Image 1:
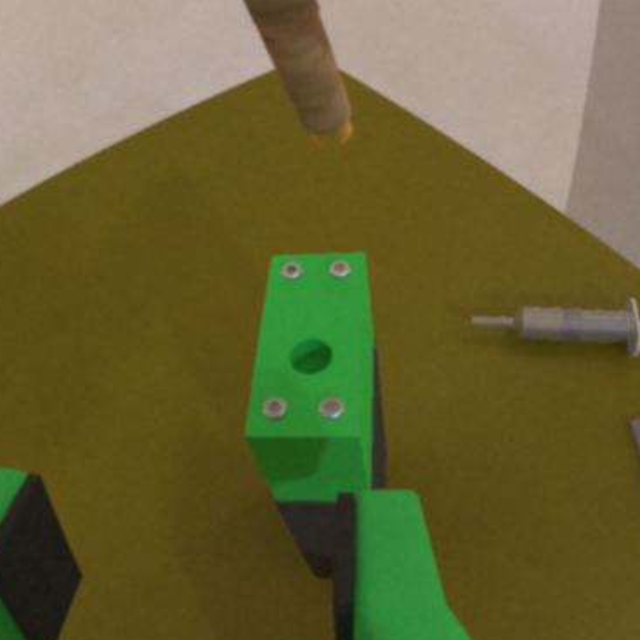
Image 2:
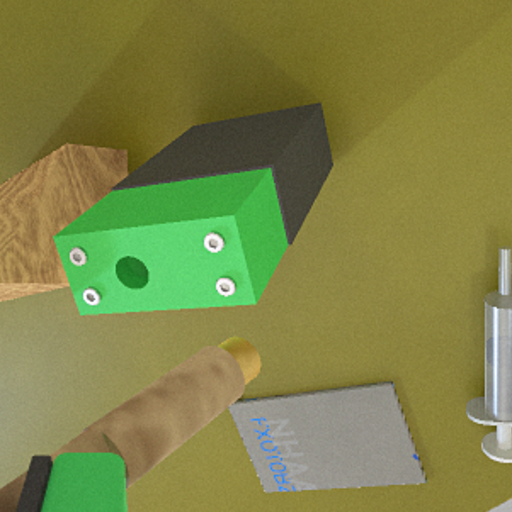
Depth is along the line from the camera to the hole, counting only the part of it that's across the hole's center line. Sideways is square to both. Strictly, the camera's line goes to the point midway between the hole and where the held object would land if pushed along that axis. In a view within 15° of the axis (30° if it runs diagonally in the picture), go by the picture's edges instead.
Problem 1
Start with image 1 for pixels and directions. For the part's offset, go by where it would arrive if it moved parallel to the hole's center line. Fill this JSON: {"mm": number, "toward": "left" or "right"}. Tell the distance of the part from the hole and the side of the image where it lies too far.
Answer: {"mm": 11, "toward": "right"}

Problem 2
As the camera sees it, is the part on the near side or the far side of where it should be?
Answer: the far side

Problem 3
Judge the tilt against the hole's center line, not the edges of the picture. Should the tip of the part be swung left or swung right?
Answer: It should be swung left.

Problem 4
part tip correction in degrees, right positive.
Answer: -9

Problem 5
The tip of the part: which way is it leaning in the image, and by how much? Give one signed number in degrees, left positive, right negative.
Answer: -9°

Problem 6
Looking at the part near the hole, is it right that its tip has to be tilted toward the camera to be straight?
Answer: Yes

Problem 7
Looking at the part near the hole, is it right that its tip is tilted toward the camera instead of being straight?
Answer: No

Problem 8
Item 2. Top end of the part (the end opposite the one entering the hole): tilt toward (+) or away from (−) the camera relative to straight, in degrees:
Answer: 18°
